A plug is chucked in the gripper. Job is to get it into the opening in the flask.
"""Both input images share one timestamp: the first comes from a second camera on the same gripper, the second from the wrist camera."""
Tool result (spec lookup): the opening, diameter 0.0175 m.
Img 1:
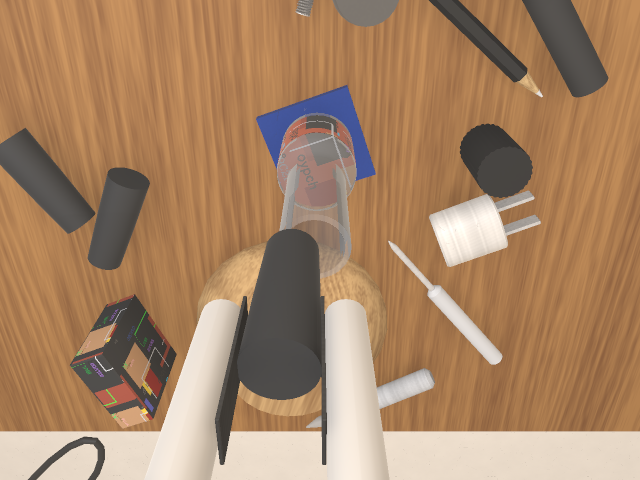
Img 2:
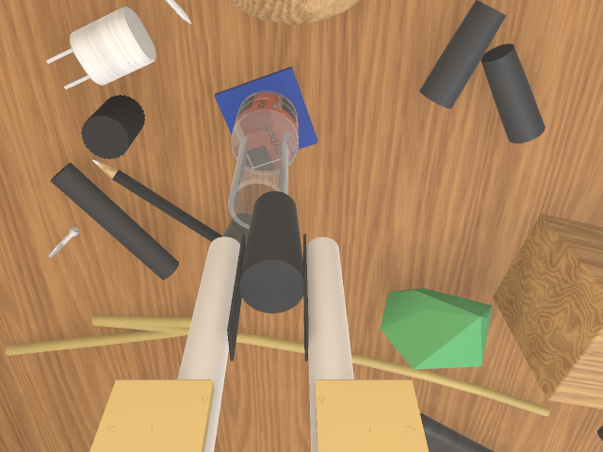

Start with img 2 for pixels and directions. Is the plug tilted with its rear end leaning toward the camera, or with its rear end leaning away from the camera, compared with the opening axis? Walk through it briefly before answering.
Tip at [275, 210]
30 mm back along its center line: [273, 257]
If it were straight, that would be at [272, 261]
The difference has a component of 4.1 px toward the camera
At about 2.75 px/mm, that's 4.1 / 2.75 = 1.5 mm
Its rear end leans asin(1.5 / 30) = 3° that way, so its tip points away from the camera
Answer: Toward
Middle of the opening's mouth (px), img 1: [314, 247]
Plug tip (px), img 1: [292, 251]
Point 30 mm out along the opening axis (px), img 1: [312, 311]
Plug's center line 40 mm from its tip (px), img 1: [280, 353]
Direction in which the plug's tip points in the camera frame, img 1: [0.02, -0.52, 0.85]
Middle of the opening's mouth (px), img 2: [257, 205]
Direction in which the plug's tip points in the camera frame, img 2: [-0.03, -0.48, 0.88]
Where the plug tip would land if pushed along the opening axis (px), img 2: [275, 206]
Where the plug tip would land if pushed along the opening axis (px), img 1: [292, 246]
